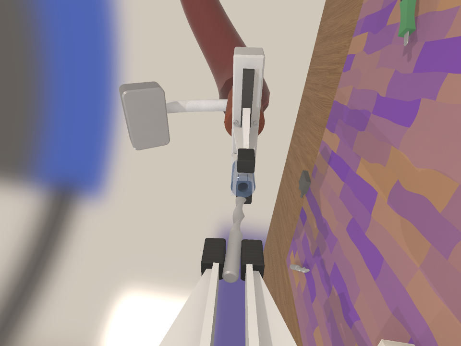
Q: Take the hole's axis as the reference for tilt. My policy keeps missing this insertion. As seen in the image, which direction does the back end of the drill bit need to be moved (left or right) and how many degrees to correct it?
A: Right, 4 degrees
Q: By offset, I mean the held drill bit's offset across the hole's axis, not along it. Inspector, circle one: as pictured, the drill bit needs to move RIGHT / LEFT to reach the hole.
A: Right
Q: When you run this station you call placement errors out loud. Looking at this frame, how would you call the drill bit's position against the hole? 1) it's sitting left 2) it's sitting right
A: 1
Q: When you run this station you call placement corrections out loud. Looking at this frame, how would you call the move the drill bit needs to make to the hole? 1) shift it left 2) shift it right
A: 2
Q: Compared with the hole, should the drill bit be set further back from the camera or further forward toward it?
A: Further forward
